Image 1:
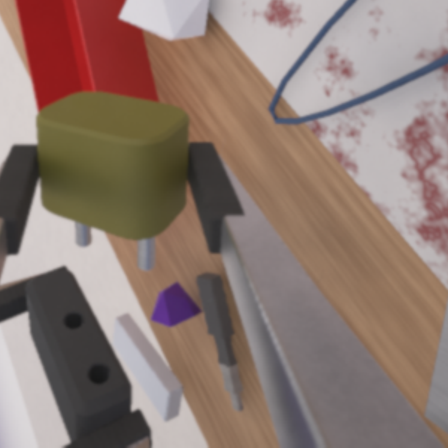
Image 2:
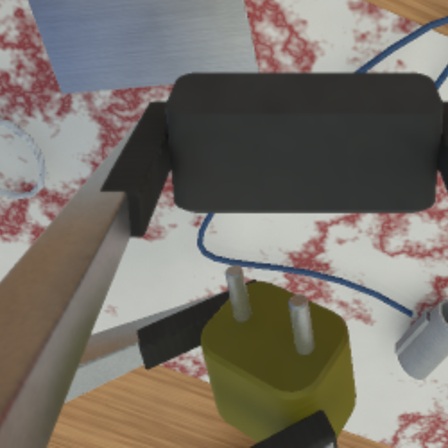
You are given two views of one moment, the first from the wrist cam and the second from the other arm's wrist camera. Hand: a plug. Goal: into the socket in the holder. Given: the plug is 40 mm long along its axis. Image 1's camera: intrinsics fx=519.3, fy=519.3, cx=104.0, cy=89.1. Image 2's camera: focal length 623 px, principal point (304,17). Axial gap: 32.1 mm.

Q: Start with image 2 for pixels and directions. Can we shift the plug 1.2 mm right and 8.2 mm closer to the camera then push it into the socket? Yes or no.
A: No. Swing the plug's back end 6.7° left and 2.0° closer to the camera, pivoting on its tip. Turn it 34.1° clockwise, as seen from its back end. Then make that move, and push it straight in.
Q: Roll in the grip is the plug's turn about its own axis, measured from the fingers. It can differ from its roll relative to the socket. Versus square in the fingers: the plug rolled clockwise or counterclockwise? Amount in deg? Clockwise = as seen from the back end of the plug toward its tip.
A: Clockwise, 31.5°
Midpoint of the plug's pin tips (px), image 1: (113,254)
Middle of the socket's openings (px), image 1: (85,345)
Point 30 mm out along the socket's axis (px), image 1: (82,265)
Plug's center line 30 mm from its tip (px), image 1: (112,149)
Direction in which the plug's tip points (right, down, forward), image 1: [0.02, 0.95, 0.31]
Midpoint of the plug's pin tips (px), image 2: (264,284)
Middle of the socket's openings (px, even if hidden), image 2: (267,190)
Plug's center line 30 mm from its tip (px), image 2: (281,373)
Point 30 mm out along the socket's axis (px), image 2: (270,304)
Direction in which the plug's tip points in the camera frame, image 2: [-0.11, -0.91, -0.39]
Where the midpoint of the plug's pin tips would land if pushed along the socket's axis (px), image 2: (261,167)
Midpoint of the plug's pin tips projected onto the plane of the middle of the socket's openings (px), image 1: (114,340)
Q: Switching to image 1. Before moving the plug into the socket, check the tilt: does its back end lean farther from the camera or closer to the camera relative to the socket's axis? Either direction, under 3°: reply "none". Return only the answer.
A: Farther
